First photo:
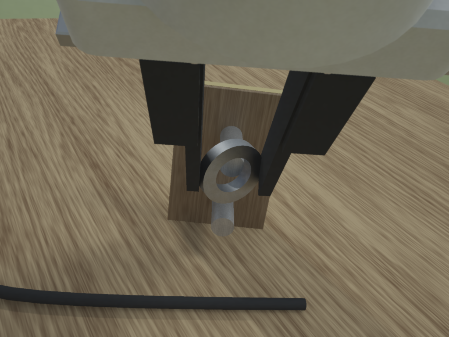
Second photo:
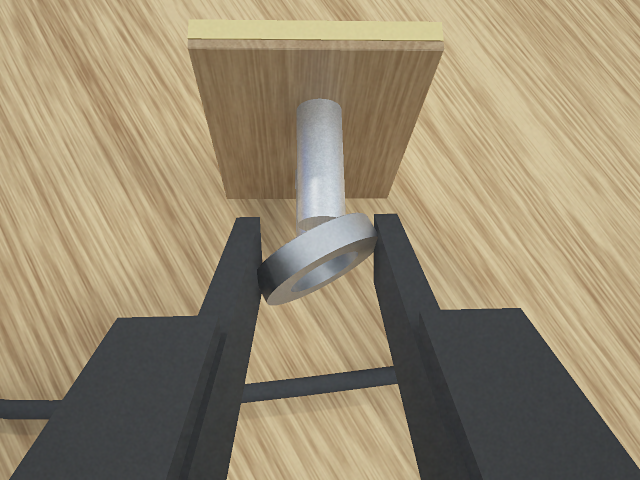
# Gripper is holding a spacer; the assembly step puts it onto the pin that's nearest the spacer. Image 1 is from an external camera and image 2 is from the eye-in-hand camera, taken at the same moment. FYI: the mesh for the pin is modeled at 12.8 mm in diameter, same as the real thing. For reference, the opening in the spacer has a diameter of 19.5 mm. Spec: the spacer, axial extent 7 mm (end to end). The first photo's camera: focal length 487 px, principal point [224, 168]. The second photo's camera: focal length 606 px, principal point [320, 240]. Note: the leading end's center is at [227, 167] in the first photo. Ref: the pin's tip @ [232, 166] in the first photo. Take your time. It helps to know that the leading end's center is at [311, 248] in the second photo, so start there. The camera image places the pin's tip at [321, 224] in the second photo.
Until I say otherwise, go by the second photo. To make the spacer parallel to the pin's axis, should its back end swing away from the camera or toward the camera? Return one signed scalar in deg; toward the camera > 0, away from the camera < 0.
+2
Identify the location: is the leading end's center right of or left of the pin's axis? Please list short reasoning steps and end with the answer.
Leading end at [311, 248], pin at [321, 224]
Gap along the axis ≈ 7.7 mm
Pushed straight on, it lands at [310, 220]
Its miss has a component of 11.1 px left
Scale that way ≈ 3.81 px/mm
Offset = 11.1 / 3.81 = 2.9 mm
Answer: Left
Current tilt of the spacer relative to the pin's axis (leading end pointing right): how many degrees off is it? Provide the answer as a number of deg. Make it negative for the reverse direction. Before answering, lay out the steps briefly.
Leading end at [311, 248]
10 mm back along its center line: [330, 281]
If it were straight, that would be at [312, 286]
The difference has a component of 18.4 px right
At about 3.98 px/mm, that's 18.4 / 3.98 = 4.6 mm
Its back end leans asin(4.6 / 10) = 27° that way, so its leading end points left
Answer: -27
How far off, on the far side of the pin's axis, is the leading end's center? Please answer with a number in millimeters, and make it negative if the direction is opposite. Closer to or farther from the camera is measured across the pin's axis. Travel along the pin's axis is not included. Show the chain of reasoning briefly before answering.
The second photo: leading end at [311, 248], pin at [321, 224]
The first photo: leading end at [227, 167], pin at [232, 166]
Let g be the gap along the axis, d the offset away from the second photo's camera, and s the offset to the right in the second photo
s ≈ -2.9 mm
In the second photo it looks 6.0 mm out along the axis: 0.94 g + 0.35 d = 6.0
In the first photo it looks 0.7 mm out along the axis: 0.5 g + 0.86 d + 0.1 s = 0.7
Solving: g = 7.6 mm, d = -3.3 mm
Answer: -3.3
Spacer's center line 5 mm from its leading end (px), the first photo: [231, 173]
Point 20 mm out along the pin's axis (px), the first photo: [232, 187]
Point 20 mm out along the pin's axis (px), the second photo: [323, 298]
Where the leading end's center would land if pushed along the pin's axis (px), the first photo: [226, 160]
